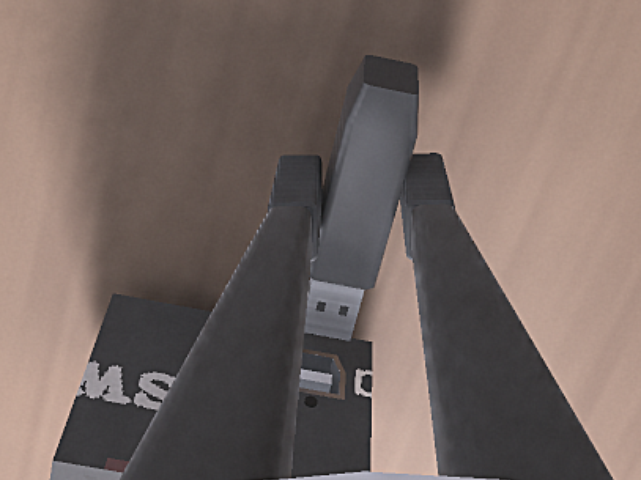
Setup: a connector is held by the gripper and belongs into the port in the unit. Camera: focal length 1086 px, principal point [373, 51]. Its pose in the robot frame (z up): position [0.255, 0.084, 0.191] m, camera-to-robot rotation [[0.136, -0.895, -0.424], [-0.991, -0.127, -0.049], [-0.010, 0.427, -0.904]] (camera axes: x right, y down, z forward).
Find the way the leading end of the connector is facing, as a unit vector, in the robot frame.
[-1.00, 0.09, 0.00]
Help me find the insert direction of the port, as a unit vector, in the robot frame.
[-1.00, 0.09, 0.00]
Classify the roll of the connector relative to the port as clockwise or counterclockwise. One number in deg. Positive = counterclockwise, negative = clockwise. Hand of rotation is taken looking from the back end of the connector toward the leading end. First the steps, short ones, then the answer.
Across its leading end, its midline runs from [300, 317] to [350, 326]
Matched to the port, that would run from [300, 317] to [350, 326]
So it's rolled about 0°
=> 0
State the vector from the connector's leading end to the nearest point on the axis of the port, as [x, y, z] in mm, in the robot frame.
[0.0, 0.0, 1.3]
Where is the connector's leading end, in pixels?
[325, 322]
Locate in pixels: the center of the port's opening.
[313, 372]
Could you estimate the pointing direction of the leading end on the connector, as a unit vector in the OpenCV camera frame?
[-0.22, 0.88, 0.42]
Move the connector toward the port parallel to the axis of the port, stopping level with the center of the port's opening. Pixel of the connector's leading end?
[314, 366]
